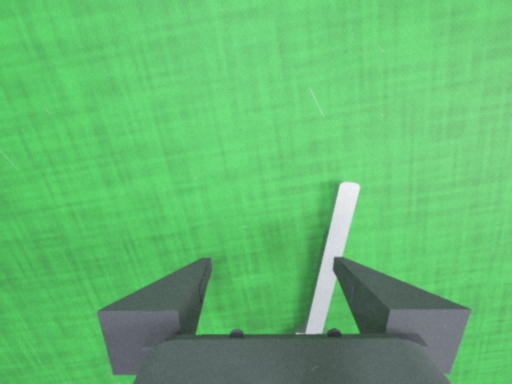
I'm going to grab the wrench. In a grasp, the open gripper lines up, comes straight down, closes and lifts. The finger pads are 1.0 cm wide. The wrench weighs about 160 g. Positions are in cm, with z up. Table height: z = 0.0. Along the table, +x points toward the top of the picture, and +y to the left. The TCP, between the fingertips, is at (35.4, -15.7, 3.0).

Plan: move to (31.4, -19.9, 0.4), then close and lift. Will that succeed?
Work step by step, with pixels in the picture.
Open fingertips: (273, 287) and (369, 287)
Their height above the table: 0.4 cm
Way in: clear.
The fingers overlap it by 0.4 cm from their tips.
Width at the pads: 1.4 cm
Once gripped, the pads press on it about 5° from head-on.
Weight: about 160 g
Center of mass: (322, 288), 0.1 cm horizontally from the middle of where it's gripped
The pads can hold that.
Answer: Yes

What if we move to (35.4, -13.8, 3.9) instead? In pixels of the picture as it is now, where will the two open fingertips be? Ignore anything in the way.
(176, 273) and (306, 272)

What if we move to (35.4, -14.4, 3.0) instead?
(191, 263) and (312, 263)
